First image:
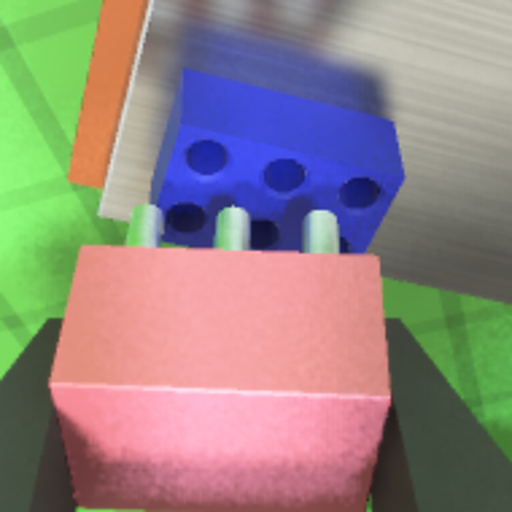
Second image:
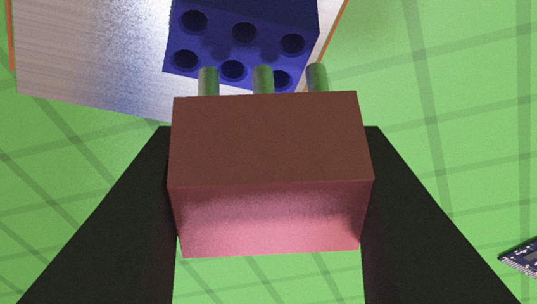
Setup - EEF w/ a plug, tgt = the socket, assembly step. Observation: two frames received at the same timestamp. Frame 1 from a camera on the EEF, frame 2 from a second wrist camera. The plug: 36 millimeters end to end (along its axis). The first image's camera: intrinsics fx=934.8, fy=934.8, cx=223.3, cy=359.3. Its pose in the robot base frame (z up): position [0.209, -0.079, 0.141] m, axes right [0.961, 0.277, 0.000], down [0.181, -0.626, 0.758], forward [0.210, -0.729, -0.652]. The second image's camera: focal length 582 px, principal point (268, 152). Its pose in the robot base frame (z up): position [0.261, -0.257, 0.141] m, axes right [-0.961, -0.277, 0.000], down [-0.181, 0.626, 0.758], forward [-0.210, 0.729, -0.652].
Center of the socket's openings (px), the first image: (271, 209)
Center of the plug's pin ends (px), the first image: (233, 252)
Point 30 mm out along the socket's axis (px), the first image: (279, 357)
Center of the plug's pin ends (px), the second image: (262, 91)
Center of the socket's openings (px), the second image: (238, 53)
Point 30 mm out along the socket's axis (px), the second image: (233, 145)
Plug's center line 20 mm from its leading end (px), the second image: (267, 157)
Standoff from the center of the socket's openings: 11.6 mm
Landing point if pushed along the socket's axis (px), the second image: (262, 58)
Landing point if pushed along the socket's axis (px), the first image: (232, 200)
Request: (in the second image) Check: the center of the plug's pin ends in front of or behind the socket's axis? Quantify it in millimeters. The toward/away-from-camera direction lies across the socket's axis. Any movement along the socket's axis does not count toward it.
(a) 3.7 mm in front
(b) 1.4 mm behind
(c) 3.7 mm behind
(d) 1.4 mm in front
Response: b
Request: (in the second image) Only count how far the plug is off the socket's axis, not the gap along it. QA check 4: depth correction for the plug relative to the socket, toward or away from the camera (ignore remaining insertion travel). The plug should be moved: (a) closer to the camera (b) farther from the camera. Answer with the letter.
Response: a
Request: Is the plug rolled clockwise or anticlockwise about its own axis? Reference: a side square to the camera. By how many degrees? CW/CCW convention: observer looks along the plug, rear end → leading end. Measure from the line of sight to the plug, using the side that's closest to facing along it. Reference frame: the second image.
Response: 2° clockwise
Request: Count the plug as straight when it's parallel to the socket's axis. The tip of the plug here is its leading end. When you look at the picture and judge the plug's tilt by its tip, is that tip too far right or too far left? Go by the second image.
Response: The tip is too far left.
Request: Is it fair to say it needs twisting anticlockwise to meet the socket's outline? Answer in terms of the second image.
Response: No
